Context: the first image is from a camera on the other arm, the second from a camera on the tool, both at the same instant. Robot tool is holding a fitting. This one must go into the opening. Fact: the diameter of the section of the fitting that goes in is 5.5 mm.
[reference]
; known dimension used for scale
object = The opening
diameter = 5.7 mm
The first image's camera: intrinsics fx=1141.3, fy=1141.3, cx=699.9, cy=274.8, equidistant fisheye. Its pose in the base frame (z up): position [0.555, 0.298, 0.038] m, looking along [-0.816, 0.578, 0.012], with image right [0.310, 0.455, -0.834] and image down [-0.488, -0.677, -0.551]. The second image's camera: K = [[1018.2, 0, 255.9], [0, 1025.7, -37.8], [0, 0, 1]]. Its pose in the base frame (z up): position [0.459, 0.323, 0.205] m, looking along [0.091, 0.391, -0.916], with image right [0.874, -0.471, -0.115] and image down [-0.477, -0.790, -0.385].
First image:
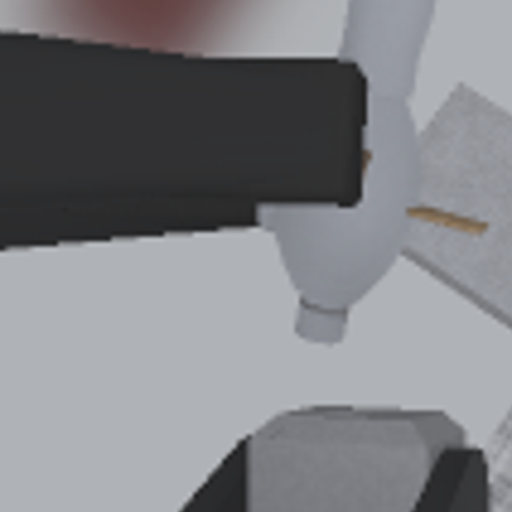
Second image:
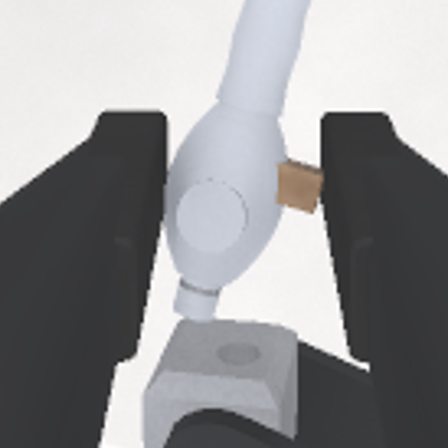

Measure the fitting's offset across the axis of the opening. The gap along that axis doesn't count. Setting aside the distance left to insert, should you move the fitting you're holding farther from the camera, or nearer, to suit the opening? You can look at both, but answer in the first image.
Nearer

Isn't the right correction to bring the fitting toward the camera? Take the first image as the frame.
Yes

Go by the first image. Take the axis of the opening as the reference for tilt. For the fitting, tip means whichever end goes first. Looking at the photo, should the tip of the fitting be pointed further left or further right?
It should be pointed further right.

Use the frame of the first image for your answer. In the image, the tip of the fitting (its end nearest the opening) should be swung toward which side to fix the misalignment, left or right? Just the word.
right

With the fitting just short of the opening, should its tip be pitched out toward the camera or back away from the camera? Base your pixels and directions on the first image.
Out toward the camera

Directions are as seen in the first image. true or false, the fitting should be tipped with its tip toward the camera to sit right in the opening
true
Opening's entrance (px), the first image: (344, 413)
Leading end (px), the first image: (318, 335)
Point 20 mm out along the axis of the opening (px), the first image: (350, 218)
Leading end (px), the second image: (192, 313)
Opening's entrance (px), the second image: (238, 353)
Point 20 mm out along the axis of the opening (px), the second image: (239, 209)
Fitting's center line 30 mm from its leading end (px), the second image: (254, 83)
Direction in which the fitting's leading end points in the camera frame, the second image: [-0.26, 0.96, -0.05]
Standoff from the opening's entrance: 8 mm
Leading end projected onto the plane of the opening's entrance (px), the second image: (192, 369)
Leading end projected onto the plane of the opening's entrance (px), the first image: (317, 407)

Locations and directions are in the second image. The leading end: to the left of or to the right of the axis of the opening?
Left

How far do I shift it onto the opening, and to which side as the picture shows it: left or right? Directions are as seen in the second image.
6 mm to the right
